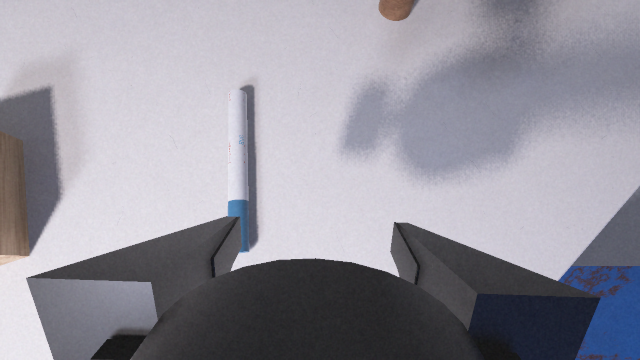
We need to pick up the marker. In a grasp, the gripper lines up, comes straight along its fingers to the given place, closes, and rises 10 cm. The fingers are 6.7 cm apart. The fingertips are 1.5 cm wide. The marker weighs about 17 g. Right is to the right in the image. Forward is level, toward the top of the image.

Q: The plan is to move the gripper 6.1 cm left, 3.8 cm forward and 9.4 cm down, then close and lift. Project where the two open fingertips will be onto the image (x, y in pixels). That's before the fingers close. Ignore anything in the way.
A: (198, 197) and (282, 200)

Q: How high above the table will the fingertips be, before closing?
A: 1.2 cm

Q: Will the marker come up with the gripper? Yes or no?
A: Yes
